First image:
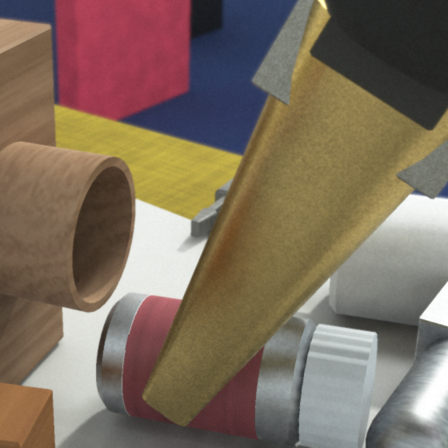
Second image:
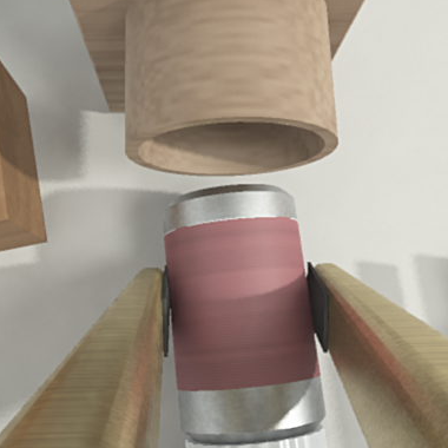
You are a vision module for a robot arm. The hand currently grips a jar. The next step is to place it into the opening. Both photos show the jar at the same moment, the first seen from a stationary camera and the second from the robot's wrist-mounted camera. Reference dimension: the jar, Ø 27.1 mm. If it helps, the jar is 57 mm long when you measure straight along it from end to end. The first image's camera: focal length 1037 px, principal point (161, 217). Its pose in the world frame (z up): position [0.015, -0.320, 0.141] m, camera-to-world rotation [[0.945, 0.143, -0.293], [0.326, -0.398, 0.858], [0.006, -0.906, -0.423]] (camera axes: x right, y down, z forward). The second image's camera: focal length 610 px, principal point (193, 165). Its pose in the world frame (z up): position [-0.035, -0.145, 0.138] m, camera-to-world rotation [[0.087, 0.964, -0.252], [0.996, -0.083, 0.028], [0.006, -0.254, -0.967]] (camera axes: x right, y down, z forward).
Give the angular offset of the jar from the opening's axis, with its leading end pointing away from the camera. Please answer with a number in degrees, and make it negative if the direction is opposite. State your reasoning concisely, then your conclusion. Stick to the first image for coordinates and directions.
If it were straight, the jar would be seen about 69° from end-on
It's seen about 72° from end-on
Its tail end leans 72 - 69 = 3° further from the camera, so its leading end points nearer to the camera
So: -3

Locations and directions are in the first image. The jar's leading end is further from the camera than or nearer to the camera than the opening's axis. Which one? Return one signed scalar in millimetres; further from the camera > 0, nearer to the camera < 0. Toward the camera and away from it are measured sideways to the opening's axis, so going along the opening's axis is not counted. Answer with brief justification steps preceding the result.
The first image: leading end at (114, 350), opening at (103, 234)
The second image: leading end at (226, 198), opening at (230, 151)
Let g be the gap along the axis, d the offset away from the first image's camera, and s the offset downward in the first image
s ≈ 24.2 mm
In the first image it looks 7.3 mm out along the axis: 0.92 g + 0.39 d - 0.02 s = 7.3
In the second image it looks -1.2 mm across the axis (right is positive): 0.81 d - 0.59 s = -1.2
Solving: g = 1.6 mm, d = 16.1 mm
So: 16.1

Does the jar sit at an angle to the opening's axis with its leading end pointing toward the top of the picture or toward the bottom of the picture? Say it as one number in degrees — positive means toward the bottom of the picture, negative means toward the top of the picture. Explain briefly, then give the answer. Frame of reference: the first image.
Leading end at (114, 350)
50 mm back along its center line: (336, 388)
If it were straight, that would be at (332, 401)
The difference has a component of 12.7 px toward the top of the picture
At about 4.8 px/mm, that's 12.7 / 4.8 = 2.6 mm
Its tail end leans asin(2.6 / 50) = 3° that way, so its leading end points toward the bottom of the picture
So: 3
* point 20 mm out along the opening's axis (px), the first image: (191, 251)
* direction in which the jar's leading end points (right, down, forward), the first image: [-0.95, -0.12, 0.29]
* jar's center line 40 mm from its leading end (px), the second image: (251, 405)
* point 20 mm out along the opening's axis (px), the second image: (236, 278)
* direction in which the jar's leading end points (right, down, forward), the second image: [-0.10, -0.96, 0.27]
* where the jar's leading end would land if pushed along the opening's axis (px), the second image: (226, 190)
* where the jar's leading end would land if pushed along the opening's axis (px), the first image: (108, 348)

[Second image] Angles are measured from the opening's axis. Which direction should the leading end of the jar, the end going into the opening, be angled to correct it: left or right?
right

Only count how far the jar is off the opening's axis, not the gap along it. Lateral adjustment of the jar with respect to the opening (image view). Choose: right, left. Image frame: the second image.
Right
